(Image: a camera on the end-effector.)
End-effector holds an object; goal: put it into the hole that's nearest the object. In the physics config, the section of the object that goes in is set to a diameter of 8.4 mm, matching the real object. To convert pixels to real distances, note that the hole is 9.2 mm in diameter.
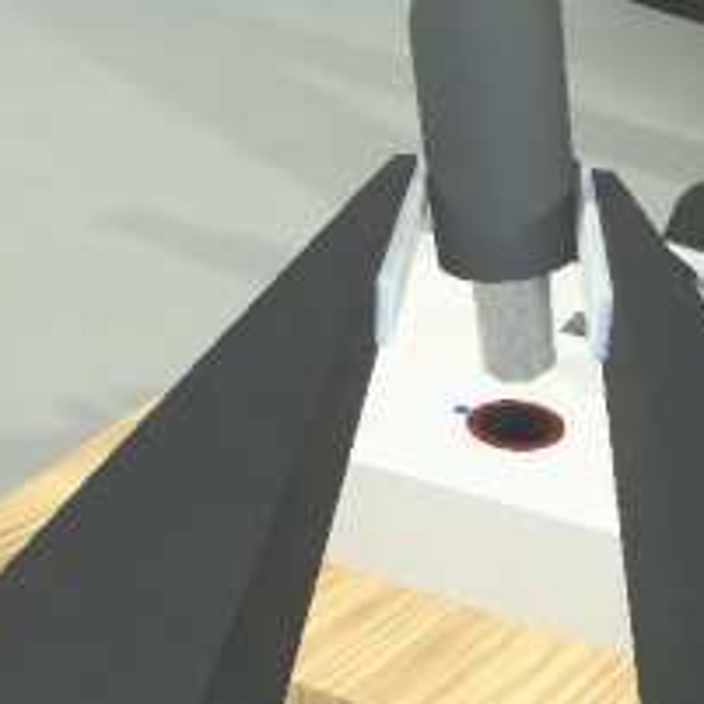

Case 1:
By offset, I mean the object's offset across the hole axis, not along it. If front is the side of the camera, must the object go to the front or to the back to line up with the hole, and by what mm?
To the back, 10.8 mm.
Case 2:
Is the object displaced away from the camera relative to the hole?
No
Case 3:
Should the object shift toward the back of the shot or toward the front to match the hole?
Toward the back
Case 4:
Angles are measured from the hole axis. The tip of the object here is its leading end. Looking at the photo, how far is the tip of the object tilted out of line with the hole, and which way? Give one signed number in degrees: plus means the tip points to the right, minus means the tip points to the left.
9°
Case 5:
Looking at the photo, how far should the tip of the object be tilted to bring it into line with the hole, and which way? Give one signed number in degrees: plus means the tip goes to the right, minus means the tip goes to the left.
-9°
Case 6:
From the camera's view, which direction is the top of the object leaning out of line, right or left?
Left
